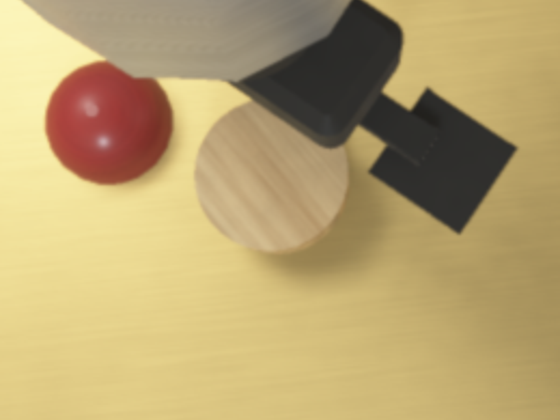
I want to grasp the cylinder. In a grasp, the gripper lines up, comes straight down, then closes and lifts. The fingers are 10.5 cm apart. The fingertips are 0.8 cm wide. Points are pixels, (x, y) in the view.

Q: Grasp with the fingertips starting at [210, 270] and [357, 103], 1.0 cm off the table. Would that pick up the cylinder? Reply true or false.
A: true
